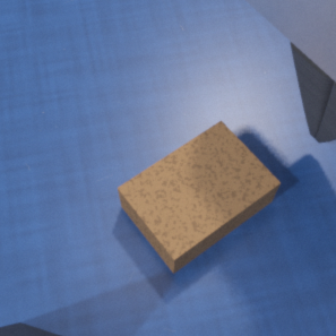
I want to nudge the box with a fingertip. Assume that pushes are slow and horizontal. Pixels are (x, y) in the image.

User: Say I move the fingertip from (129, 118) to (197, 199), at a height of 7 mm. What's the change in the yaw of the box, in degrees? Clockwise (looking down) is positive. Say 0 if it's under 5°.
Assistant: 0
